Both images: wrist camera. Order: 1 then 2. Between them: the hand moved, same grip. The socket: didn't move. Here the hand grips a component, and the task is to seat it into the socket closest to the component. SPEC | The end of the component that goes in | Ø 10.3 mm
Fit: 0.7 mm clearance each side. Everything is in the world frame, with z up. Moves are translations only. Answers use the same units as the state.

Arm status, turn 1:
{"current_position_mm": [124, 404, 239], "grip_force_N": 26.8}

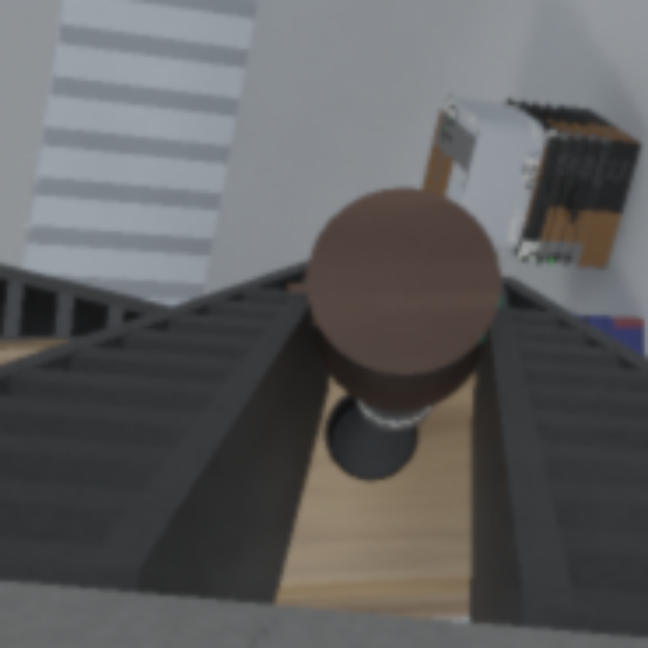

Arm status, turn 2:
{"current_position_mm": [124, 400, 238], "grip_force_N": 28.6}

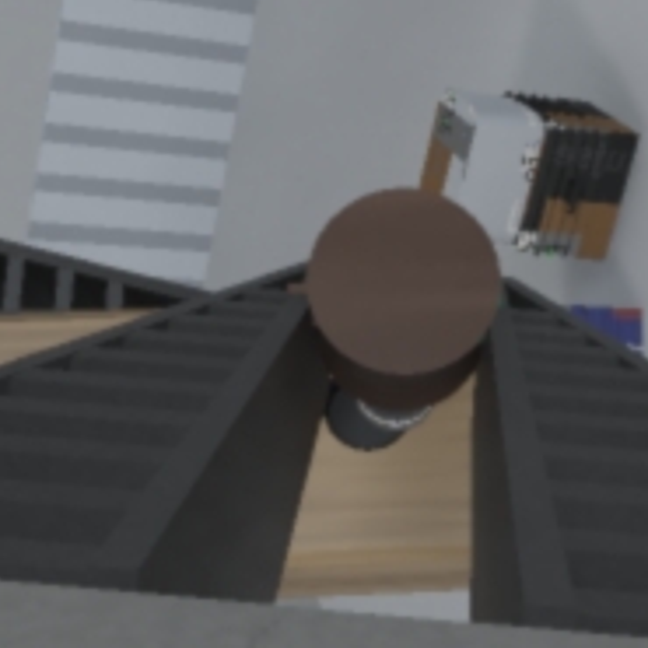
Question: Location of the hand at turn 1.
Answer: [124, 404, 239]

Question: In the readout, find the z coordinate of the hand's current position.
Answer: 238
